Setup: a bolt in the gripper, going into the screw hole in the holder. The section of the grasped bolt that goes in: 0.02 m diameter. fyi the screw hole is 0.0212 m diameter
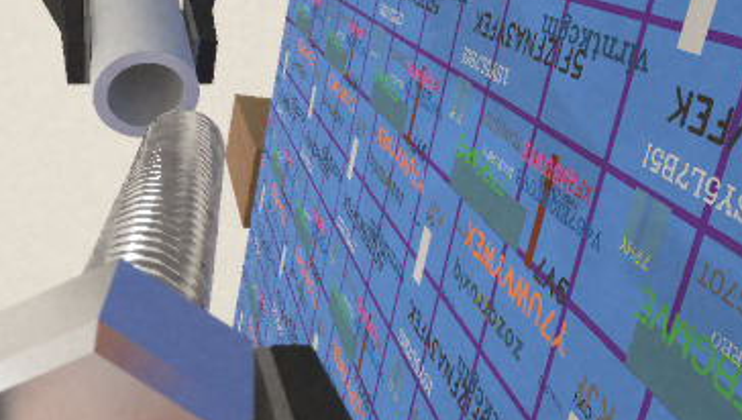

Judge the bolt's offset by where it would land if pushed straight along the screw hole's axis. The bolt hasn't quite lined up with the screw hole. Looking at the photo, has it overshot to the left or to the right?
It has overshot to the right.

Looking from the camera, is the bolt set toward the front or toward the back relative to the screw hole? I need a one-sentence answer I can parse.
It is set toward the front.

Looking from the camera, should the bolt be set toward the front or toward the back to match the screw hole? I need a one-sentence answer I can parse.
It should be set toward the back.

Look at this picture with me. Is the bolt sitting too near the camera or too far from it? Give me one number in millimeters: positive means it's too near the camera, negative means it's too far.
+3 mm

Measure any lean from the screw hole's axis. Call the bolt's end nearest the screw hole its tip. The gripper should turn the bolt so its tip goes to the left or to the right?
So the tip goes to the left.

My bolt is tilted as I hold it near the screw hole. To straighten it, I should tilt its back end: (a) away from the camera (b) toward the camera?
a

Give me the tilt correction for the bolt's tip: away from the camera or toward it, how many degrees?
Toward the camera, 24°
